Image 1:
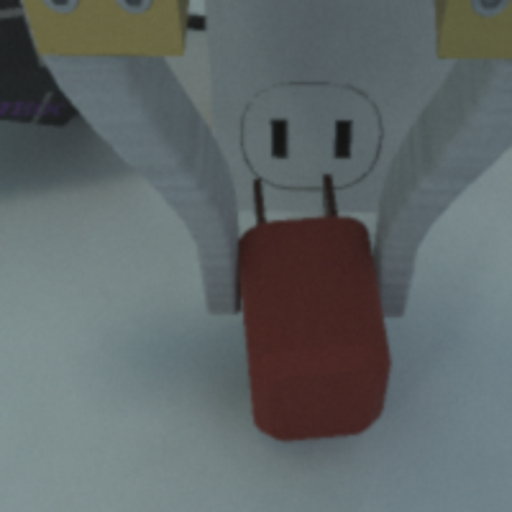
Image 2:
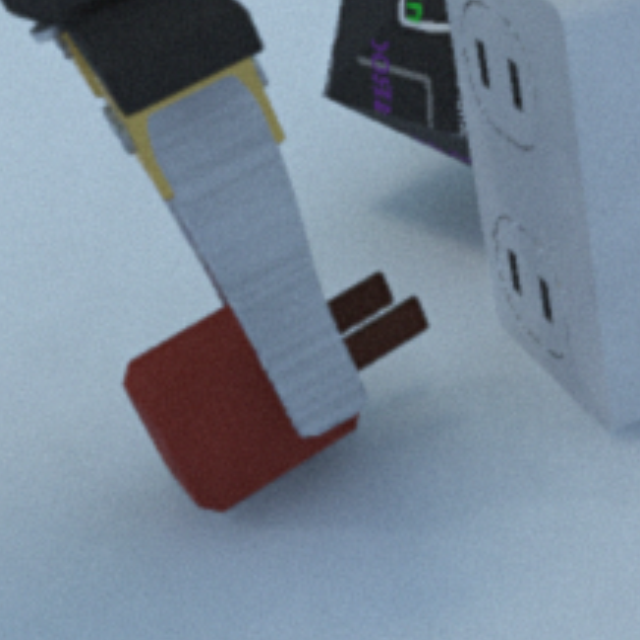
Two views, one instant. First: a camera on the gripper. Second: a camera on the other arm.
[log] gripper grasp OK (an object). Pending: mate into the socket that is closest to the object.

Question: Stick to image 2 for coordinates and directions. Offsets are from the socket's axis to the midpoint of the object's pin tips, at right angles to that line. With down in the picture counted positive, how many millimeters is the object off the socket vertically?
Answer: -4.9 mm
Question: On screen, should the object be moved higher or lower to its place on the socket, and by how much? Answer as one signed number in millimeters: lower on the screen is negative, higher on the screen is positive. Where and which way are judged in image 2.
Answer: -4.9 mm
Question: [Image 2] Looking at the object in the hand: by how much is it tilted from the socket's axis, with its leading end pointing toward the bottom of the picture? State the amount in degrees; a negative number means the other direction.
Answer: -12
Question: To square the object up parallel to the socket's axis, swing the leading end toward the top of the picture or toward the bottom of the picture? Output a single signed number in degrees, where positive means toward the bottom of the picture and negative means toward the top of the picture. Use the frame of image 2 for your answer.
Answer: +12
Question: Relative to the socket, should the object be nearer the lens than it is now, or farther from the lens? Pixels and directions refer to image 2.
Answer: Nearer
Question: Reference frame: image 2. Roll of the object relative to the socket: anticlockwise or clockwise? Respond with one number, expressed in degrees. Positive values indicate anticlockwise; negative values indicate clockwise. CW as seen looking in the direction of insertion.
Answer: +1
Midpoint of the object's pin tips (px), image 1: [292, 188]
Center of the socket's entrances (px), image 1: [311, 139]
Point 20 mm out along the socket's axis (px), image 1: [310, 202]
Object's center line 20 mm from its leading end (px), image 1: [303, 275]
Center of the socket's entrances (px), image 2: [529, 285]
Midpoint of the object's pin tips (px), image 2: [405, 298]
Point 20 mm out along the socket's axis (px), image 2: [423, 322]
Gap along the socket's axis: 21.3 mm
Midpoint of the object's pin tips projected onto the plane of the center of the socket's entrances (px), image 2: [518, 259]
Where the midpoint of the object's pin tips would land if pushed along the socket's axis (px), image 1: [294, 121]
